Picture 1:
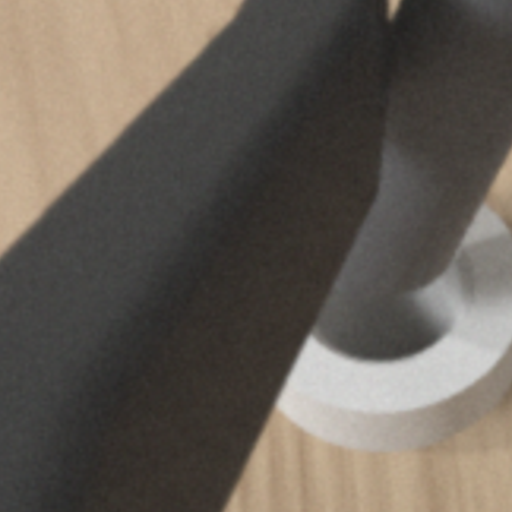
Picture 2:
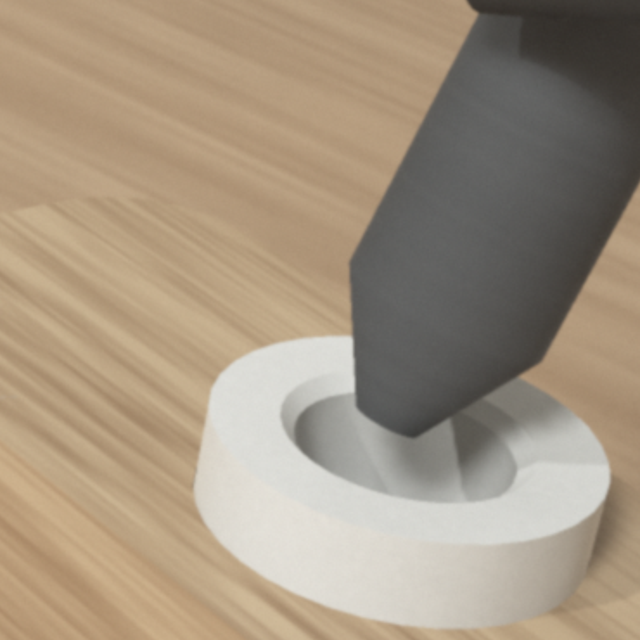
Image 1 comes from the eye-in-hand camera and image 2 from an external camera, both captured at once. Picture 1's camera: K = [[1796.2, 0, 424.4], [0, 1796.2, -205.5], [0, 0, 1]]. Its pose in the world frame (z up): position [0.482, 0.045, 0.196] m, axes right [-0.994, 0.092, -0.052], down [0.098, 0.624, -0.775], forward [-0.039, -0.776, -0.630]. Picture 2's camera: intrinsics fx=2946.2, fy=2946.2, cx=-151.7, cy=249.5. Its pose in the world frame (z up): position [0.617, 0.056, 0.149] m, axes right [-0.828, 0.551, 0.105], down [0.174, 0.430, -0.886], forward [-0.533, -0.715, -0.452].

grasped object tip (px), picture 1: (356, 279)
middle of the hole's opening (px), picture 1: (385, 286)
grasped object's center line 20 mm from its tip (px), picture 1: (420, 149)
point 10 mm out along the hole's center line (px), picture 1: (378, 220)
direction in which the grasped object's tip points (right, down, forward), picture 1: [-0.30, 0.74, 0.61]
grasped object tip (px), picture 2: (386, 420)
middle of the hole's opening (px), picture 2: (408, 434)
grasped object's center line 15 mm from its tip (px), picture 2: (492, 222)
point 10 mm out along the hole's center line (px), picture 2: (437, 303)
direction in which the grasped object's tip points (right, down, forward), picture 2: [-0.41, 0.87, 0.27]
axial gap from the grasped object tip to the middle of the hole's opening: 2 mm
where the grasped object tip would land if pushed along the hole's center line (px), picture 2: (381, 444)
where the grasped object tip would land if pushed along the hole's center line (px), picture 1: (358, 291)
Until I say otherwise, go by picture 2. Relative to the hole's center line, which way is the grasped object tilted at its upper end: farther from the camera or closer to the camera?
farther
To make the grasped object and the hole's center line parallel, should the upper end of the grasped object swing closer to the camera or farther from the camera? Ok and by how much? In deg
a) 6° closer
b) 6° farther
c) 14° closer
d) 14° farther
c
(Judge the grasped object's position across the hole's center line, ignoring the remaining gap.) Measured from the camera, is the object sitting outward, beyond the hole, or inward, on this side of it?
Inward
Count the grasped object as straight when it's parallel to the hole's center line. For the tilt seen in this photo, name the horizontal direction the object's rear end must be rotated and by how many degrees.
Left, 15°
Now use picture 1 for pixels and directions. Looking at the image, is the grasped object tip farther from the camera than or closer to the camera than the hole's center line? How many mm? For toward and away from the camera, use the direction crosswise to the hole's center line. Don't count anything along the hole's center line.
0 mm
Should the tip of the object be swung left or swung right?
It should be swung right.
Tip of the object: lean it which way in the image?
Right
